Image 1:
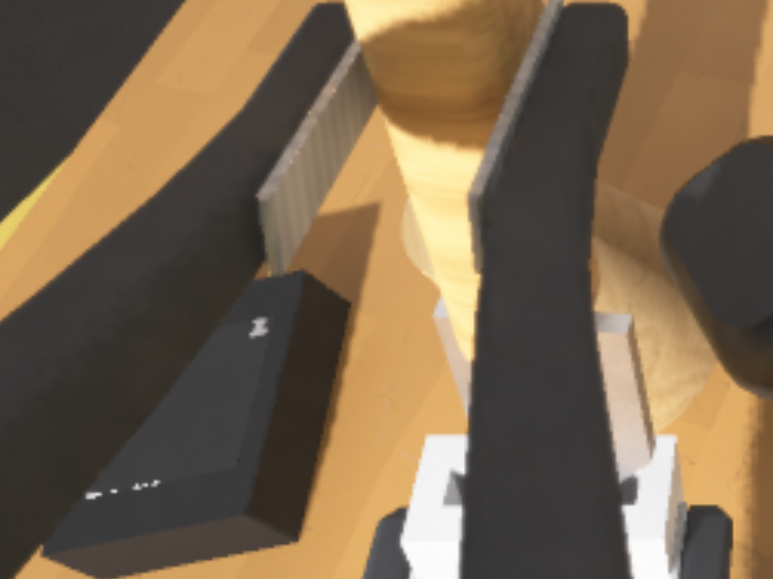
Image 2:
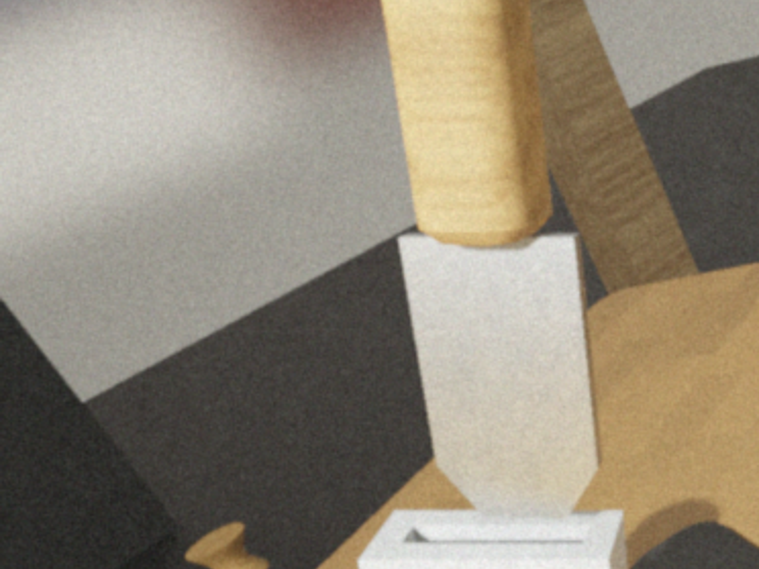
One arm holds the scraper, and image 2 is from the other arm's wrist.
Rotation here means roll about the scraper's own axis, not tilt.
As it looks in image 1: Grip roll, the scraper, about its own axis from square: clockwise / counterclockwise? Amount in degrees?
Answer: clockwise, 6.5°
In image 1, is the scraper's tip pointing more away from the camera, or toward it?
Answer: away
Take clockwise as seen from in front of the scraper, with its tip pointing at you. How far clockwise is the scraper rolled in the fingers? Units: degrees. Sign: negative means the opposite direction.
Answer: -6.5
